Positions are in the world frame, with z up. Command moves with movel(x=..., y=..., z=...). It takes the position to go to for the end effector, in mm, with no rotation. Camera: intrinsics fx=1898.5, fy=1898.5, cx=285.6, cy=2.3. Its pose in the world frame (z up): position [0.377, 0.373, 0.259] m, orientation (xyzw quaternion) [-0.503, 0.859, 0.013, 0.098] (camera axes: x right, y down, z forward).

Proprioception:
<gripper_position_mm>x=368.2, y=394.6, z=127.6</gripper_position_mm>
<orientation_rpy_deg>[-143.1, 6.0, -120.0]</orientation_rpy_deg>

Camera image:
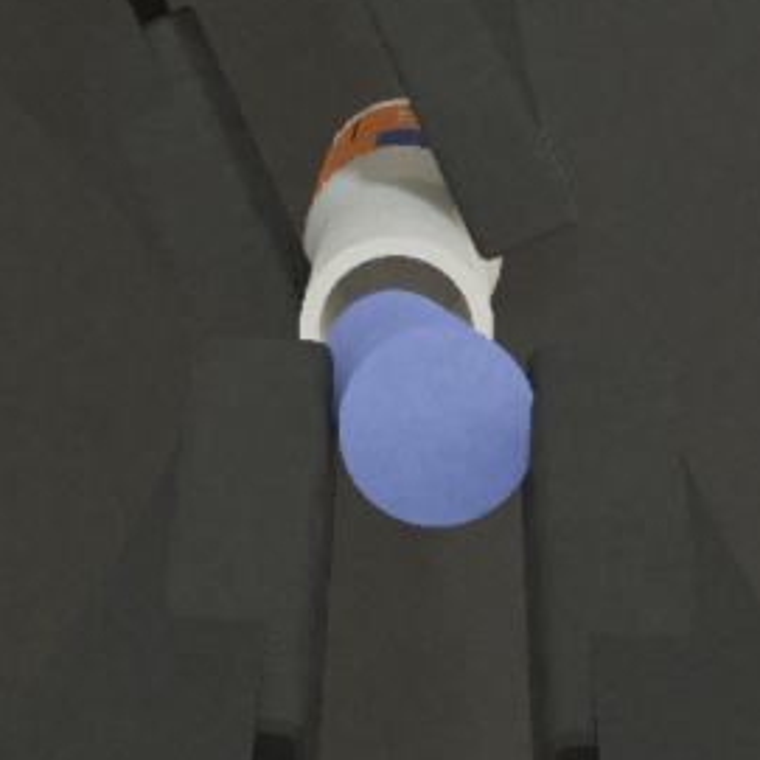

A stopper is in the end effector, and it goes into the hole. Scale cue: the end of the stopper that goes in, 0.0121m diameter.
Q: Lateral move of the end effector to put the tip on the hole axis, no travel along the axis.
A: movel(x=368.2, y=394.6, z=127.6)
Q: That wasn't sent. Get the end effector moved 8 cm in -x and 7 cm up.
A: movel(x=288.2, y=394.6, z=197.6)
